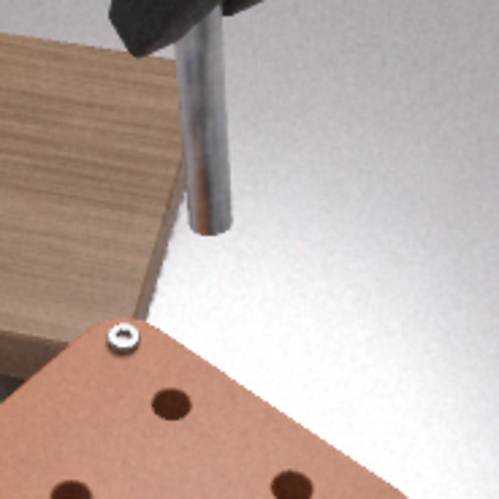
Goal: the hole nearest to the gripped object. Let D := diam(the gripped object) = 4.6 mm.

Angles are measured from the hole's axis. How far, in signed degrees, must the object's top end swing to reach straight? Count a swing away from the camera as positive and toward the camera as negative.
-9°

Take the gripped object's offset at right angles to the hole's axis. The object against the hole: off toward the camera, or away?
toward the camera

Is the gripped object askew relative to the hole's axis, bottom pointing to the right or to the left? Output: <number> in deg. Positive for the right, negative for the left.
8

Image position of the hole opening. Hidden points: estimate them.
(171, 404)

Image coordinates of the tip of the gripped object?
(210, 223)

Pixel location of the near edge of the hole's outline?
(169, 419)

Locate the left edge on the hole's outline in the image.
(152, 402)

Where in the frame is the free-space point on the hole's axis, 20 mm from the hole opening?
(180, 303)

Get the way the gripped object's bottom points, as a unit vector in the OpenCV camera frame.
[0.13, 0.71, 0.69]

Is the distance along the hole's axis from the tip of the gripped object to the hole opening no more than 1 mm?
no

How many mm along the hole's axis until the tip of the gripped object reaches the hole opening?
36.6 mm

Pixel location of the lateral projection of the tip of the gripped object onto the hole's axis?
(190, 200)

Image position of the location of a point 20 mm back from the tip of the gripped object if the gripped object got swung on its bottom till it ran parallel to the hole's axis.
(228, 68)

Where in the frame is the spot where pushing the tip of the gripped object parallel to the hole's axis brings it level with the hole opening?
(188, 425)
